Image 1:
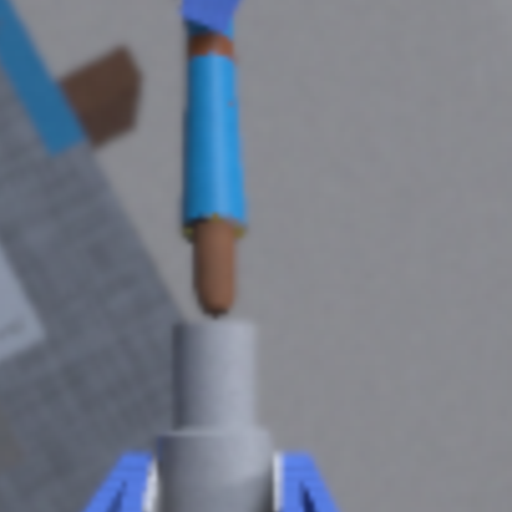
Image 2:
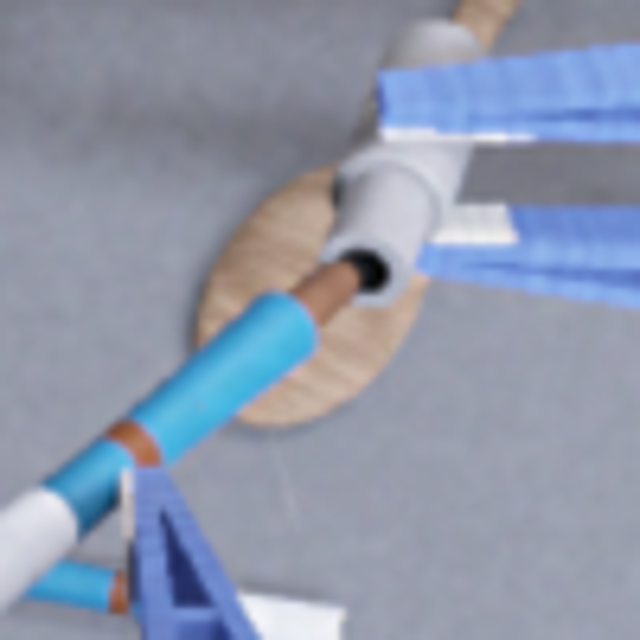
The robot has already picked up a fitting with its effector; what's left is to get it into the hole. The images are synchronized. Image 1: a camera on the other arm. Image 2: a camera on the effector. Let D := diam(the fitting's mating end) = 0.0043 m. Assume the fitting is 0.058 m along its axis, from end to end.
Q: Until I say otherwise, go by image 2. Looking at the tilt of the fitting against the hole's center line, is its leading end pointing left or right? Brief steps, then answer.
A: Leading end at [345, 274]
30 mm back along its center line: [131, 452]
If it were straight, that would be at [259, 500]
The difference has a component of 137.9 px left
At about 12.73 px/mm, that's 137.9 / 12.73 = 10.8 mm
Its tail end leans asin(10.8 / 30) = 21° that way, so its leading end points right
Answer: Right
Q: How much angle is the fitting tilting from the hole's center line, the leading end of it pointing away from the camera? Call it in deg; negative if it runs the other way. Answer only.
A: -5
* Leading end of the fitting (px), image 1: [215, 312]
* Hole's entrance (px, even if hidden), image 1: [214, 324]
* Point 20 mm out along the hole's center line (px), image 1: [212, 125]
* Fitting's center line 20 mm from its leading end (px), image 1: [211, 141]
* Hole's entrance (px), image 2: [362, 271]
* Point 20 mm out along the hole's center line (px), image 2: [309, 414]
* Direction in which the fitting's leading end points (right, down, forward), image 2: [0.65, -0.43, 0.63]
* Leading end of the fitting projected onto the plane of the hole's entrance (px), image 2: [349, 266]
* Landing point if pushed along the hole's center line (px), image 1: [216, 325]
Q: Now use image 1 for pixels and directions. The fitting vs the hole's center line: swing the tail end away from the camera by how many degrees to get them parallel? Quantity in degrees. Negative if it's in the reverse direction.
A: -22
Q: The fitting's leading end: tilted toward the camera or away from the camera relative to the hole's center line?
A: Toward
